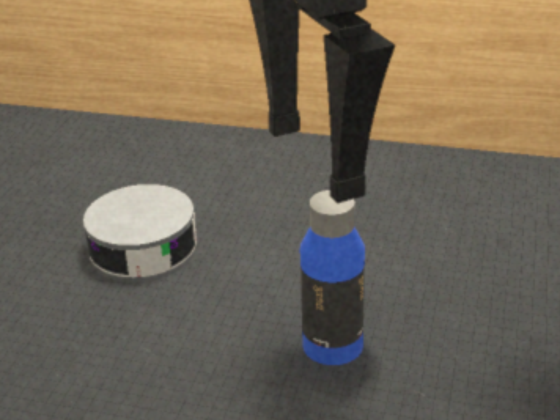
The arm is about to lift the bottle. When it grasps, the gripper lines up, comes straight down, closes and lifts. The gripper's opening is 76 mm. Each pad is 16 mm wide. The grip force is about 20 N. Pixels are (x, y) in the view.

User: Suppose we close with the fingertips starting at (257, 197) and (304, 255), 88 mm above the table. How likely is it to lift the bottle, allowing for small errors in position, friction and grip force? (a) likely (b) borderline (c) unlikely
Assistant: c
